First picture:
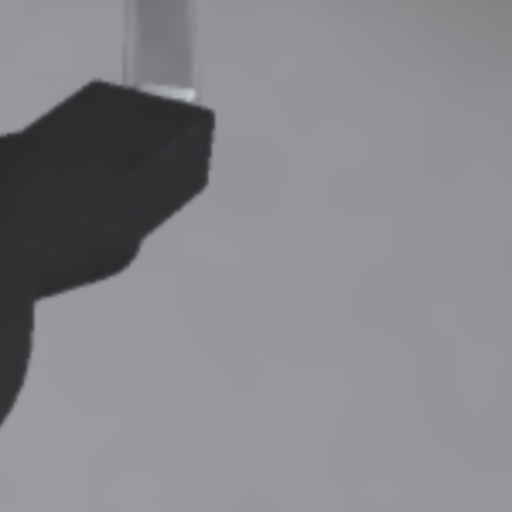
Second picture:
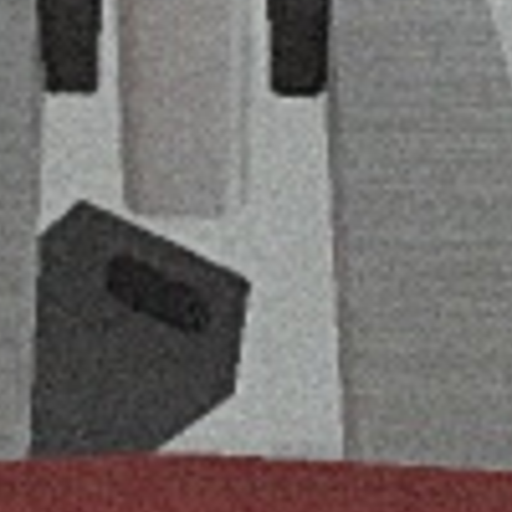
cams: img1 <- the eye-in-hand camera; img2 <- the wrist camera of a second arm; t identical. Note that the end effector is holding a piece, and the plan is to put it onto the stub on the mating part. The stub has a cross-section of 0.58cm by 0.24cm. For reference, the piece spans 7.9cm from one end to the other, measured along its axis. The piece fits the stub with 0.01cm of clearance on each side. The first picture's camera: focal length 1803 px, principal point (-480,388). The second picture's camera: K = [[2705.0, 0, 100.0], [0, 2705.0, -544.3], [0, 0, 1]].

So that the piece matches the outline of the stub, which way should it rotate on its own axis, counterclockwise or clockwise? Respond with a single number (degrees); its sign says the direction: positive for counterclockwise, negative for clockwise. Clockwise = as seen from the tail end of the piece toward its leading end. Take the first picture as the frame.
-10.3
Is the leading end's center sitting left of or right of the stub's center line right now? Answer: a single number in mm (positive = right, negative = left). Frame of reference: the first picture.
-0.9
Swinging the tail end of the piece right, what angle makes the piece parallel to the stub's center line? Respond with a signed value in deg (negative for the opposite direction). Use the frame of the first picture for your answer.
29.2
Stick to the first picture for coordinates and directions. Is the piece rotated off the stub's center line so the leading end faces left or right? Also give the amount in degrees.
right, 29.2 degrees
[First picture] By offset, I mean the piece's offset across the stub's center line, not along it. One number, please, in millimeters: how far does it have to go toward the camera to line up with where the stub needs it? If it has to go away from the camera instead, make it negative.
-1.8 mm
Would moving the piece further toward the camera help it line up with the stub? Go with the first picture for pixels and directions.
No
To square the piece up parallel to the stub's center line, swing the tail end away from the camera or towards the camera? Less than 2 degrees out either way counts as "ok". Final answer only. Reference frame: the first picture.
away
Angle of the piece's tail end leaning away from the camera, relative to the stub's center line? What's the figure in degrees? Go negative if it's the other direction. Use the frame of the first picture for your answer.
-9.2
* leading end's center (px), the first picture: (150,132)
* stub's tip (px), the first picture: (162,103)
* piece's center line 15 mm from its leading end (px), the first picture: (41,215)
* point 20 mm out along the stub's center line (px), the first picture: (165,258)
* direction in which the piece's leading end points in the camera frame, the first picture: [0.70, -0.47, 0.54]
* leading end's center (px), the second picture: (157,295)
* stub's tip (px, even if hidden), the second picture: (185,200)
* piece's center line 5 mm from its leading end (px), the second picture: (107,335)
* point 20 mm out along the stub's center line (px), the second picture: (185,384)
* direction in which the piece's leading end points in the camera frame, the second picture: [0.49, -0.60, -0.64]
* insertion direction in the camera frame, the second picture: [-0.02, -0.68, -0.73]
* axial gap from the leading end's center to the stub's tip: 6.7 mm
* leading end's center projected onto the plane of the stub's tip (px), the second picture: (156,229)
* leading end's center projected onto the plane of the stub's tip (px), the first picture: (149,84)
